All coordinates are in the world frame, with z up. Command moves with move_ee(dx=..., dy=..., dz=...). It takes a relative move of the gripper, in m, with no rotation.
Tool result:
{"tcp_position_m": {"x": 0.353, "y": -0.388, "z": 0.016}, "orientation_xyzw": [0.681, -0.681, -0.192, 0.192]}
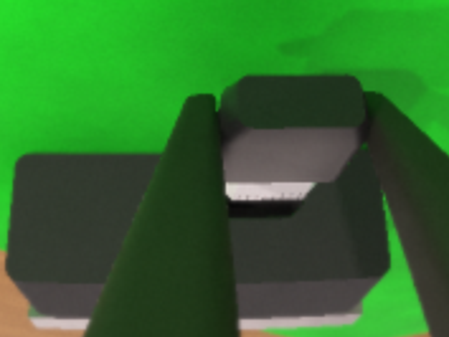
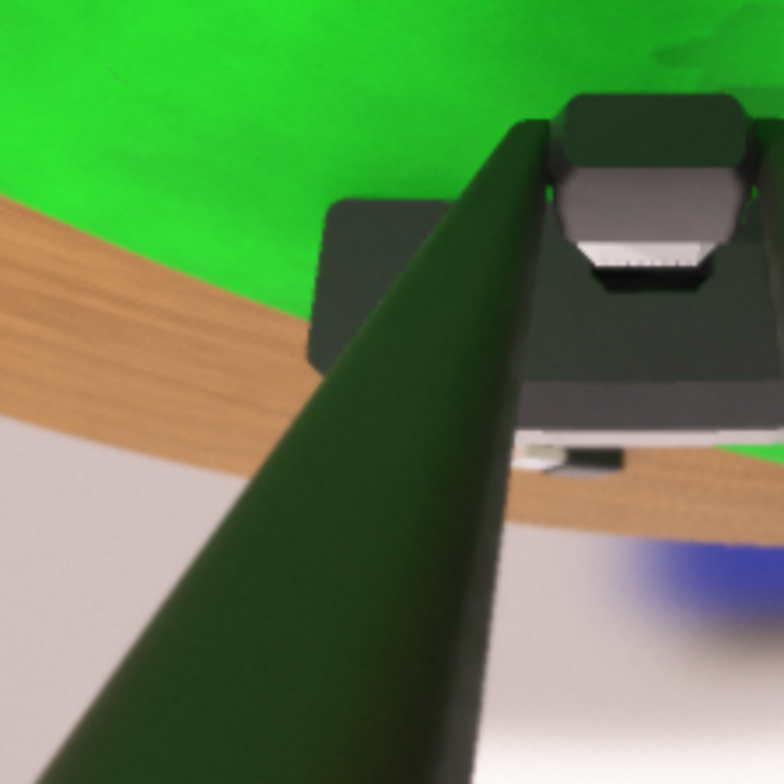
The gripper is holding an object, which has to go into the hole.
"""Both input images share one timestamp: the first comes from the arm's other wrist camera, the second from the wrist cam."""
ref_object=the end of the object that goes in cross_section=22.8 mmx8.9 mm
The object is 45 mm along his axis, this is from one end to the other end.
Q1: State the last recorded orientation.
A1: [0.681, -0.681, -0.192, 0.192]
